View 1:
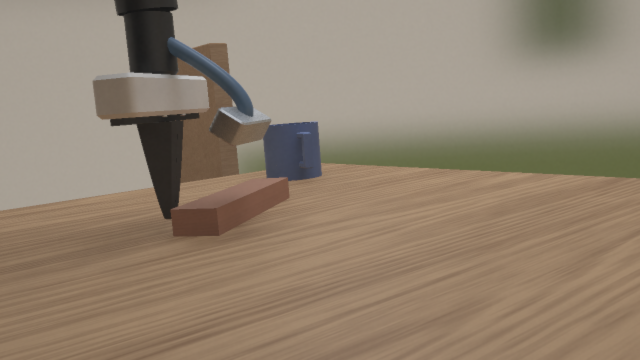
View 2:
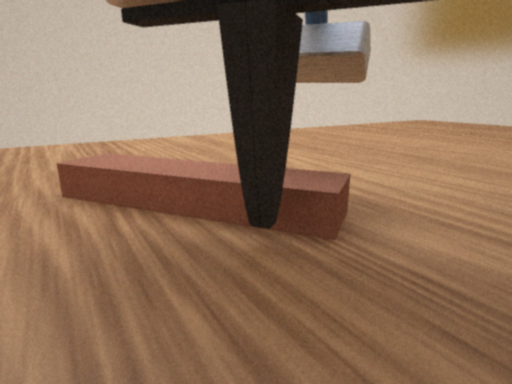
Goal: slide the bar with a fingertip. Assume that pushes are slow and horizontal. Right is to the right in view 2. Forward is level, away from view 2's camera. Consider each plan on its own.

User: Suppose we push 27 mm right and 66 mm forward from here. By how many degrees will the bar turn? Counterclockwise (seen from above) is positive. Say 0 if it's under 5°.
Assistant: 28

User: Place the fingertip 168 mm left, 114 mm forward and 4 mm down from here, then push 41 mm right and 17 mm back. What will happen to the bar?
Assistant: It slides along with almost no turn.

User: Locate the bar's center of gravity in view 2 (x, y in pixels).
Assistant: (194, 186)

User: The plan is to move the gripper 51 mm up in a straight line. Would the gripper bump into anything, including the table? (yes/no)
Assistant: no

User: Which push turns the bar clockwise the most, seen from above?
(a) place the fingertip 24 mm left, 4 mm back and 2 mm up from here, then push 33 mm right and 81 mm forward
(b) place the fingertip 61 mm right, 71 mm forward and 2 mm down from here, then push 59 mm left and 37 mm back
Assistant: (b)

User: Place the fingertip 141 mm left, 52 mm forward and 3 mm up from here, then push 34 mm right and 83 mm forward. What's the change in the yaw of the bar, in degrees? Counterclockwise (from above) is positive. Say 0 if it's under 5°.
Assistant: -30

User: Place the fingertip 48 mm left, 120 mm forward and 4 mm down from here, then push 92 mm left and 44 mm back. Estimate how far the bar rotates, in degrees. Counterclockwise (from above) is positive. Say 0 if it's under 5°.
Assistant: 22

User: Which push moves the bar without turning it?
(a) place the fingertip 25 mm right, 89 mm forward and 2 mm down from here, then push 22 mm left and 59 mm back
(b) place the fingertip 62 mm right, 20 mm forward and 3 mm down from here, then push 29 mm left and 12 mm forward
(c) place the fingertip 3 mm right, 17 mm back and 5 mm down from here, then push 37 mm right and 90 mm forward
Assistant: (b)

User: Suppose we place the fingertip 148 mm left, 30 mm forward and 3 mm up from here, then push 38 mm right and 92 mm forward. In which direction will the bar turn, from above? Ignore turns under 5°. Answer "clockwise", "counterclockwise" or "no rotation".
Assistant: clockwise
